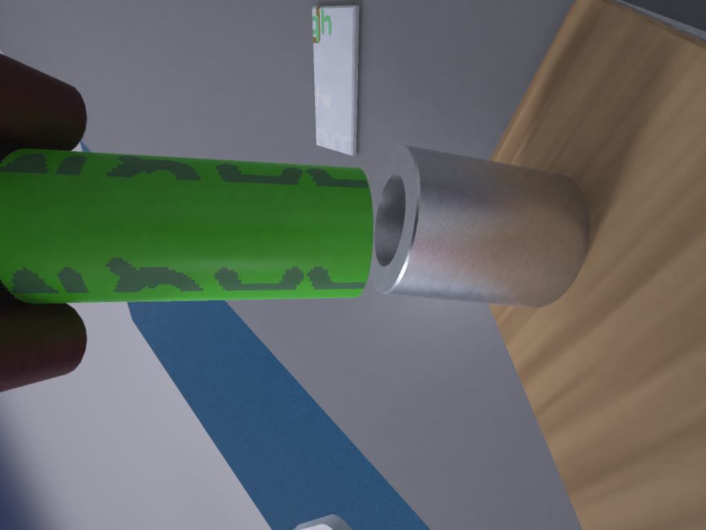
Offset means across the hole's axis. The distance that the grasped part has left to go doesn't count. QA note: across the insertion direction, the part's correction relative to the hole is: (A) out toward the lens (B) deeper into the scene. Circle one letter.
B
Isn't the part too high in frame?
No
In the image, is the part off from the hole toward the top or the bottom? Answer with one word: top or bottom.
bottom
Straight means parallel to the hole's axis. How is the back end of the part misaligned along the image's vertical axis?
Tilted down
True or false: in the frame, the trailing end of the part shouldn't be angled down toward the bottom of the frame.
True
